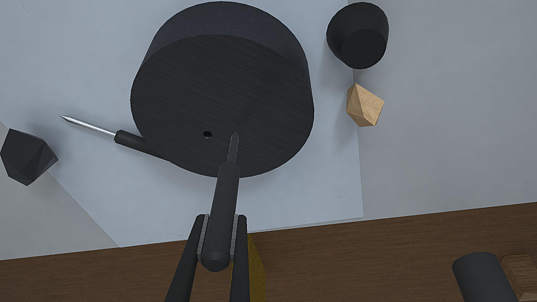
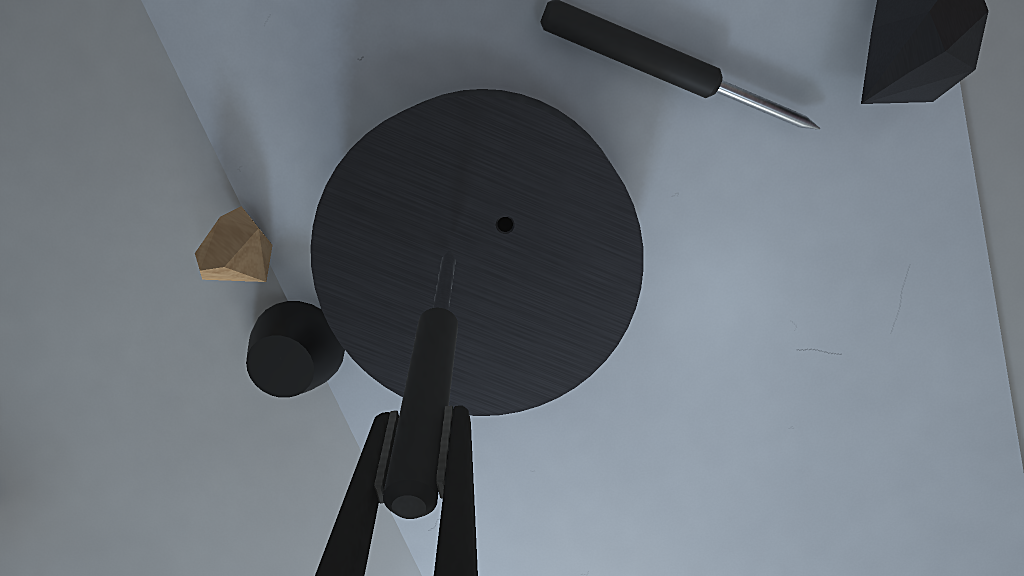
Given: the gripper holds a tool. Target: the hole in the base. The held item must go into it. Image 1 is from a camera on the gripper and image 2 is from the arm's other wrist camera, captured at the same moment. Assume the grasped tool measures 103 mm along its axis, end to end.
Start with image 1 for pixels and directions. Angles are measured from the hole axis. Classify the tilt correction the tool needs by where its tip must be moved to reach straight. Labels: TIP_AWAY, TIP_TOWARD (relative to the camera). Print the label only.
TIP_TOWARD
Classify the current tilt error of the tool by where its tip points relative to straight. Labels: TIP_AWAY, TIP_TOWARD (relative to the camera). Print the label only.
TIP_AWAY
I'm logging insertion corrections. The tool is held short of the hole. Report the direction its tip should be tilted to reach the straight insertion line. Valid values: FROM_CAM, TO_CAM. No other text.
TO_CAM
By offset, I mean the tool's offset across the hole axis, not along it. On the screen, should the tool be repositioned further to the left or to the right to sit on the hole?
It should be repositioned further to the left.
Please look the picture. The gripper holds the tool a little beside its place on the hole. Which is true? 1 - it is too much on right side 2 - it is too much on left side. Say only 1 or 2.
1
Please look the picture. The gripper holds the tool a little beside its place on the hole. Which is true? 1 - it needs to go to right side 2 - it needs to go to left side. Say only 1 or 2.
2
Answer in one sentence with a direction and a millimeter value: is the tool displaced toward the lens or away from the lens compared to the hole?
It is displaced 8.8 mm toward the lens.
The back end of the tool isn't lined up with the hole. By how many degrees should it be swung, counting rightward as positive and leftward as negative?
+2°
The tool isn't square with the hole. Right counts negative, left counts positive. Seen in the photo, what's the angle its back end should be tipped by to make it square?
-2°
